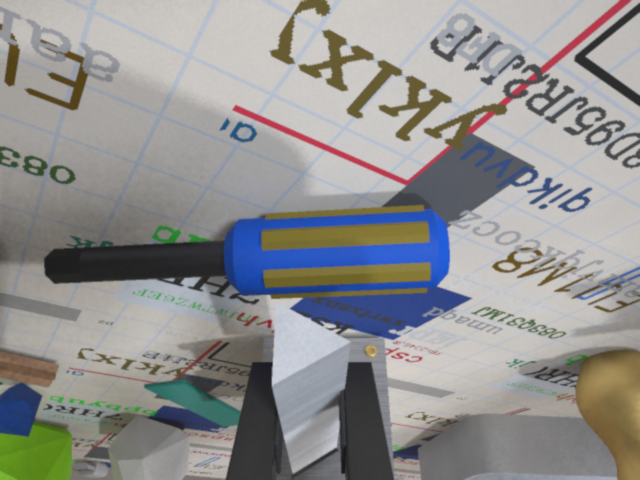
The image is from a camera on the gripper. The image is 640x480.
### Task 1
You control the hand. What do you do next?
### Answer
It's lined up and straight, so slide it straight in.
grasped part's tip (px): (307, 446)
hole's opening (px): (308, 450)
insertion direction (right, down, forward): [0.00, 0.55, 0.83]
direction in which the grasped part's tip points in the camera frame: [0.00, 0.55, 0.83]
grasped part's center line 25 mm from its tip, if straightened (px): (306, 427)
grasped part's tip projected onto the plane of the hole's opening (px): (308, 451)
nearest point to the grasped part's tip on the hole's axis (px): (307, 445)
